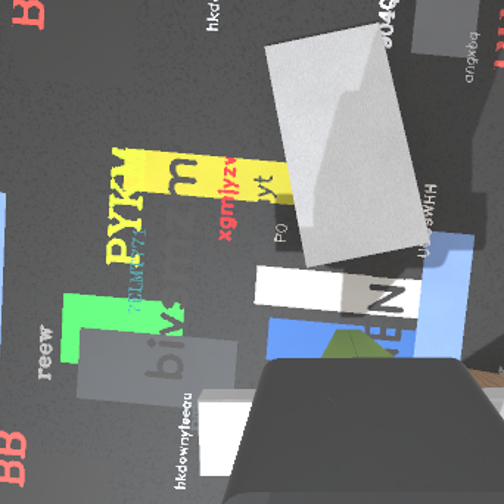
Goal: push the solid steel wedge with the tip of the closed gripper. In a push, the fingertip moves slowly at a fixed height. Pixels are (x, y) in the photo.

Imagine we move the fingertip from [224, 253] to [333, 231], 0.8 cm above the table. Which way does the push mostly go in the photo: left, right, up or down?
right

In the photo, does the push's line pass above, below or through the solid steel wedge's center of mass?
Below it

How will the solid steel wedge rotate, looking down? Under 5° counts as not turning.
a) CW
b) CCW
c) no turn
b
